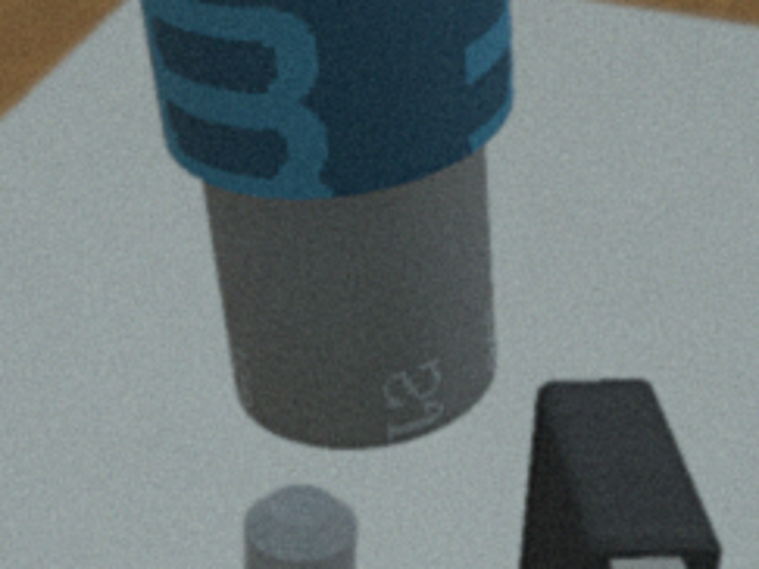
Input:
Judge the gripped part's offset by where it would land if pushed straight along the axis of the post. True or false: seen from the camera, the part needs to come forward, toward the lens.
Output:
True
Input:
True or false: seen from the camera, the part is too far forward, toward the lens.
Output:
False
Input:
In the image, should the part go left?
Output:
Yes
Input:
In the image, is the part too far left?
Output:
No
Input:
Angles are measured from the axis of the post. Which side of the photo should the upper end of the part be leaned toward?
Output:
The right.
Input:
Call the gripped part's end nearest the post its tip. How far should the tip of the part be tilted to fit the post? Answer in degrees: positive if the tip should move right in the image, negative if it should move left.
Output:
-8°
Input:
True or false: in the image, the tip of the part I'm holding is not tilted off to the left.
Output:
True
